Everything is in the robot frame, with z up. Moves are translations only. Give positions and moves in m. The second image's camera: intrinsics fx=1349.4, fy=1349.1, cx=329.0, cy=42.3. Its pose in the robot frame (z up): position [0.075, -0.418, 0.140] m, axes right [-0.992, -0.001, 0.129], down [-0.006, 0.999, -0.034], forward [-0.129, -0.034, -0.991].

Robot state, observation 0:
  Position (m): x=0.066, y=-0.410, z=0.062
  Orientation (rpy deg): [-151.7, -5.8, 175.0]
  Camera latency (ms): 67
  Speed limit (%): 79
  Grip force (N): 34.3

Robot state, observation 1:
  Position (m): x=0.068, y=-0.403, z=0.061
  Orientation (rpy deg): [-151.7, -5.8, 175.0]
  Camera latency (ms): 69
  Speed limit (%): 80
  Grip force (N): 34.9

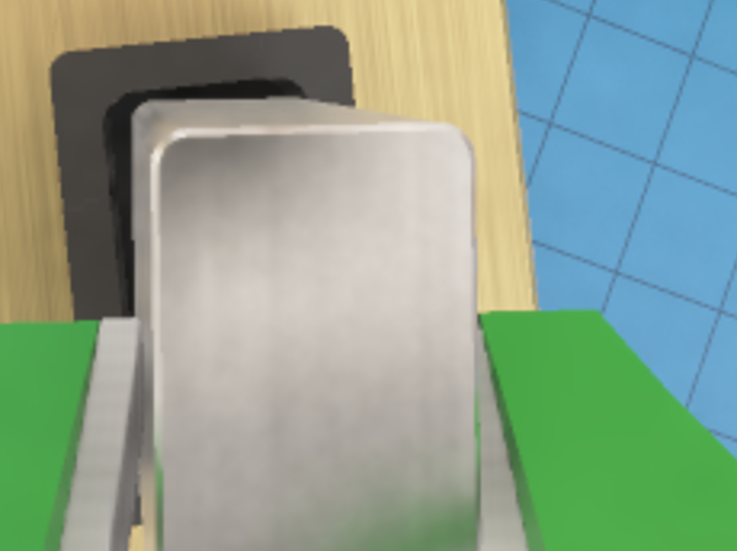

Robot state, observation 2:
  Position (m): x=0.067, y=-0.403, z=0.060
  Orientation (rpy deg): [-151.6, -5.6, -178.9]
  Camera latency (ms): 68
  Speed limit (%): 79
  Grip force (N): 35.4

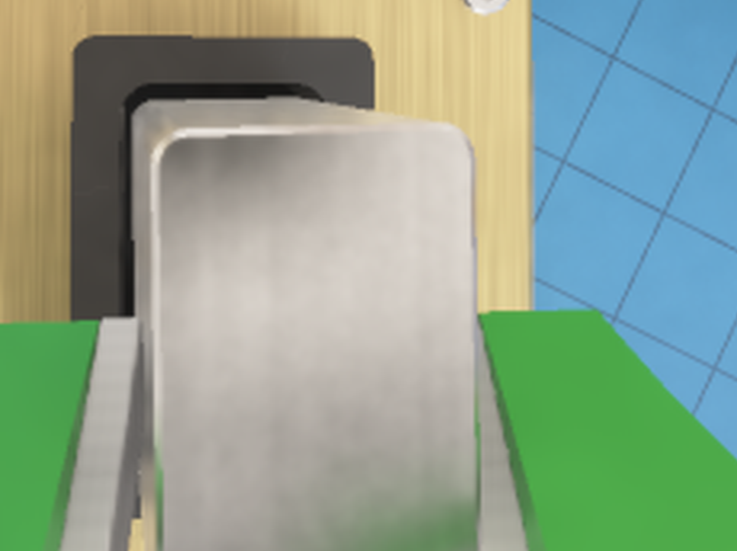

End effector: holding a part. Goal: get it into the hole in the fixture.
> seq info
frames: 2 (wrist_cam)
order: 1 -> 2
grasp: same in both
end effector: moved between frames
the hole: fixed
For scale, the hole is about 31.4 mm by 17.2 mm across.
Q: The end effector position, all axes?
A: x=0.067, y=-0.403, z=0.060
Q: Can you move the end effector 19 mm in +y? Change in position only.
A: x=0.000, y=0.019, z=0.000
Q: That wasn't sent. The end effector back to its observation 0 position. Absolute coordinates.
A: x=0.066, y=-0.410, z=0.062
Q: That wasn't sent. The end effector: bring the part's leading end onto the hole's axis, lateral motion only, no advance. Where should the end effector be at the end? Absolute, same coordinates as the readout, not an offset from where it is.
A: x=0.067, y=-0.403, z=0.060
